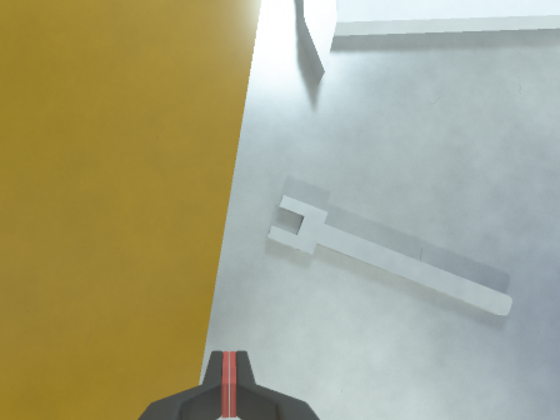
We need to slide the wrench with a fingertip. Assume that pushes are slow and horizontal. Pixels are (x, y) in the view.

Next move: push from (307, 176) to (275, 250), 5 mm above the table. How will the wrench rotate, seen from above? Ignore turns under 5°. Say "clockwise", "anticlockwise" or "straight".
anticlockwise
